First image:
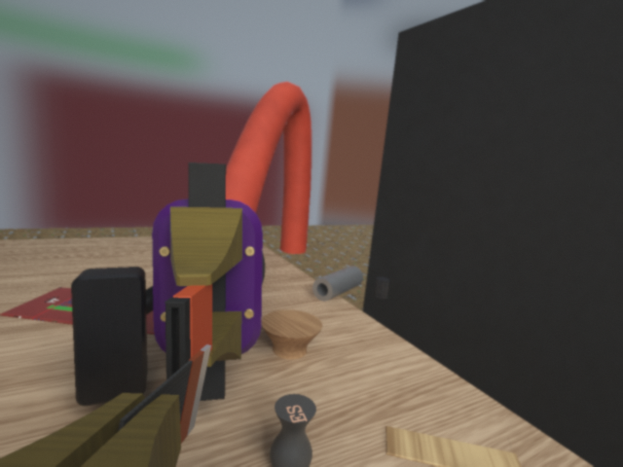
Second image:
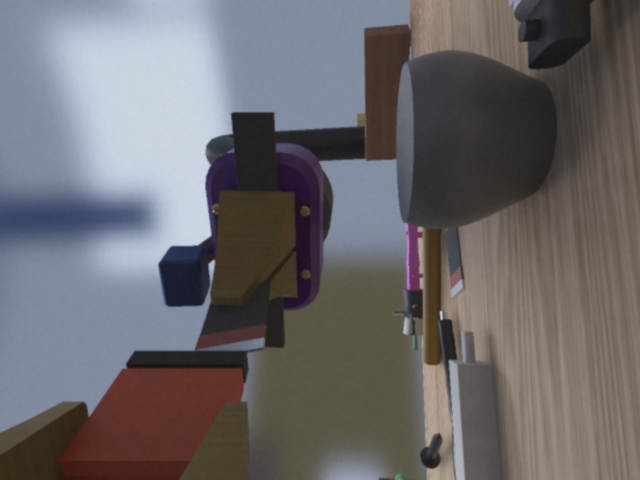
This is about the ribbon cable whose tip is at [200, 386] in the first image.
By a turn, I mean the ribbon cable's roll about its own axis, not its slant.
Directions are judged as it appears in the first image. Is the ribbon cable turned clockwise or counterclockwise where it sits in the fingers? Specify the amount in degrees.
10.9 degrees clockwise
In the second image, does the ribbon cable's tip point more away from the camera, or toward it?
toward
